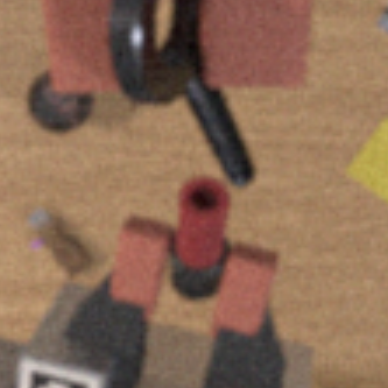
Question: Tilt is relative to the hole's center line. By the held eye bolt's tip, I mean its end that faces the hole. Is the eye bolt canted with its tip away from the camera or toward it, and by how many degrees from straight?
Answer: Tip away from the camera, 4°
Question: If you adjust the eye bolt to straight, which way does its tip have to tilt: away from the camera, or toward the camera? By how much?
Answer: Toward the camera, 4 degrees
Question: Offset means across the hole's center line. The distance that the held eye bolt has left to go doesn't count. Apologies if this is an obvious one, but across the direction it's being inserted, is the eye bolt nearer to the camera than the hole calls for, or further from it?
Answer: nearer
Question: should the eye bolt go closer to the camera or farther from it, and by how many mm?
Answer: farther from the camera, 7.4 mm
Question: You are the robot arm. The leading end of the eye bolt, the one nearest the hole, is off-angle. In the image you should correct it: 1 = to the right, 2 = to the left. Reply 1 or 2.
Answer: 2
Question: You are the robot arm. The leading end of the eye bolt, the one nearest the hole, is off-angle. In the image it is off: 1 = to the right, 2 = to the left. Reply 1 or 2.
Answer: 1
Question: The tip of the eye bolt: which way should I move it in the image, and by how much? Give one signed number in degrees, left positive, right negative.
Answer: 14°
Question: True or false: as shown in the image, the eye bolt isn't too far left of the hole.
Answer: True
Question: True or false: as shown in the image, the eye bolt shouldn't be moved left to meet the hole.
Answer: False
